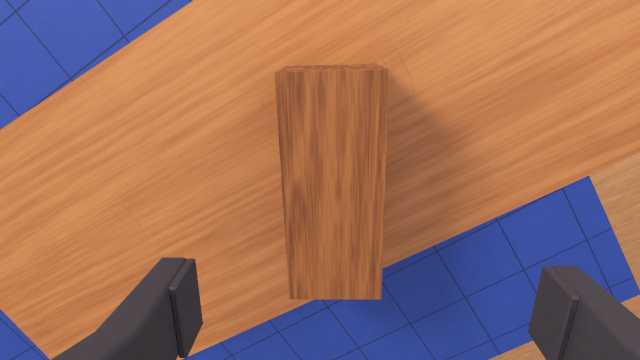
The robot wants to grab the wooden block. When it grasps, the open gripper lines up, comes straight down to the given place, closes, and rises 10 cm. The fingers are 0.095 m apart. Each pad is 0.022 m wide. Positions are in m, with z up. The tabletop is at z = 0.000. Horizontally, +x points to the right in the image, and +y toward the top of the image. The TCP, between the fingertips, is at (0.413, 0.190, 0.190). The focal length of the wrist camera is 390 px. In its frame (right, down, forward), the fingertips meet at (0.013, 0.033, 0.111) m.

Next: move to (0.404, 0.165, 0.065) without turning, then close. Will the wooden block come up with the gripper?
No

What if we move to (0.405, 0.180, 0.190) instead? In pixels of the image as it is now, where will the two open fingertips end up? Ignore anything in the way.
(175, 320) and (497, 328)

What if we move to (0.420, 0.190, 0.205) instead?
(207, 328) and (591, 338)

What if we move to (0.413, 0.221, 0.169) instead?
(210, 168) and (520, 172)

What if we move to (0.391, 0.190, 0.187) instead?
(129, 284) and (453, 292)

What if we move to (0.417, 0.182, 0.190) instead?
(216, 315) and (543, 323)

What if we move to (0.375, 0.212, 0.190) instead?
(52, 221) and (402, 228)

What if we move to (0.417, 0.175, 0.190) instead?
(216, 333) and (537, 342)
